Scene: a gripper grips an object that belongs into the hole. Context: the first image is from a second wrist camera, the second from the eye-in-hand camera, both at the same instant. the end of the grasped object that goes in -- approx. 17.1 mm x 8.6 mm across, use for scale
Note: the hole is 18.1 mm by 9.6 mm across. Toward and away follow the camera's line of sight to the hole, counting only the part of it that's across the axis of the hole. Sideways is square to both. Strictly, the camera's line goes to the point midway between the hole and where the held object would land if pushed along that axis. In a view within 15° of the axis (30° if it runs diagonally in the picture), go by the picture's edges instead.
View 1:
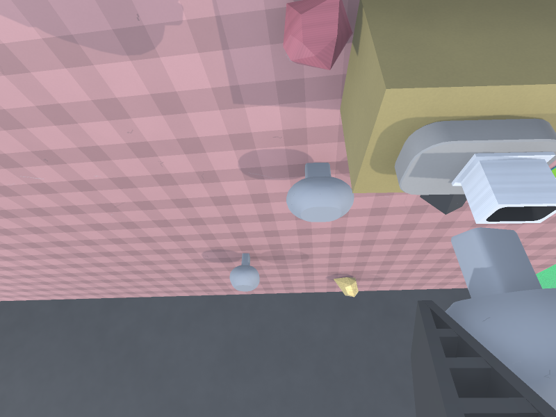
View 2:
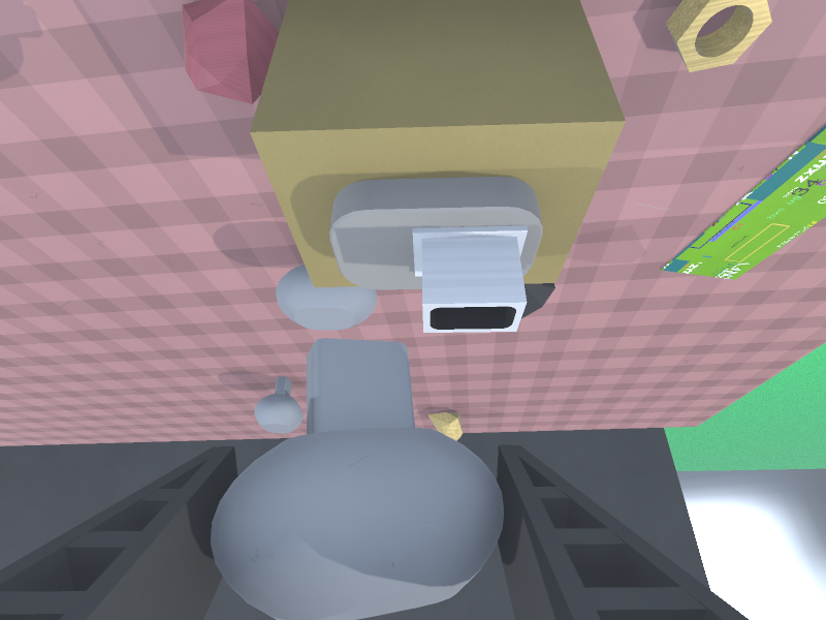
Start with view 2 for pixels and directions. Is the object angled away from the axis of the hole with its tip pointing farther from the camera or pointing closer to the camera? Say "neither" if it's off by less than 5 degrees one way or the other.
closer
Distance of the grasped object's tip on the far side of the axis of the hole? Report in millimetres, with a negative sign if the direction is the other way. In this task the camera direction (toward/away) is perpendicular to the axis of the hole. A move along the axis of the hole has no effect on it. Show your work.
View 2: tip at (357, 348), hole at (472, 318)
View 1: tip at (482, 234), hole at (520, 214)
Let g be the gap along the axis, d the offset away from view 2's camera, and s the offset to the right in view 2
s ≈ -22.5 mm
In view 2 it looks 3.9 mm out along the axis: 0.87 g + 0.49 d + 0.07 s = 3.9
In view 1 it looks -9.2 mm across the axis (right is positive): -0.67 d + 0.74 s = -9.2
Solving: g = 12.6 mm, d = -11.1 mm
=> -11.1
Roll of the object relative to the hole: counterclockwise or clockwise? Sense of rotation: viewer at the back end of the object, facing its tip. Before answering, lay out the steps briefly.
Across its tip, its midline runs from (312, 346) to (399, 350)
Matched to the hole, that would run from (312, 352) to (402, 343)
So it's rolled about 25° clockwise
=> clockwise
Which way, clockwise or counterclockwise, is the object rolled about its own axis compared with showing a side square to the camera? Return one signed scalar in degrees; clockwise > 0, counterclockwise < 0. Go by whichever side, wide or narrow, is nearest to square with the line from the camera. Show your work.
Across its tip, its midline runs from (312, 346) to (399, 350)
Square to the camera, that would run from (311, 351) to (402, 345)
So it's rolled about 17° clockwise
=> +17
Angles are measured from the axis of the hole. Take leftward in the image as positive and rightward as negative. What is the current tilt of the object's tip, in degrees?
6°
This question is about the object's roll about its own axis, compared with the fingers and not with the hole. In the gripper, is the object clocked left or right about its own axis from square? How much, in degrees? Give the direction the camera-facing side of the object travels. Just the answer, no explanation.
right, 23 degrees
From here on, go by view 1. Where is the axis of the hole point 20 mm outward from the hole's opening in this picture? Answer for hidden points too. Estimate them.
(549, 275)
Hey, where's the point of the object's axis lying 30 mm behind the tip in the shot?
(533, 359)
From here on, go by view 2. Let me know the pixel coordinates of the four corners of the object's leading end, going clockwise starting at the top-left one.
(317, 337), (407, 342), (391, 357), (307, 354)
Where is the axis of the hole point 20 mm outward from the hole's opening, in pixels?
(478, 409)
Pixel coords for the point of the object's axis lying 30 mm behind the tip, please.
(366, 534)
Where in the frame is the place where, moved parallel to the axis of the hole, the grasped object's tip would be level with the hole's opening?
(361, 291)
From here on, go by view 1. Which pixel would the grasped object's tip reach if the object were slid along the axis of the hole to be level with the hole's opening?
(467, 195)
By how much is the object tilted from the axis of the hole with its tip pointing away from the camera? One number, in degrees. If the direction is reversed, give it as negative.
-8
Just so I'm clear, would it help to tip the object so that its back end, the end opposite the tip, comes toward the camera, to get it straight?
Yes
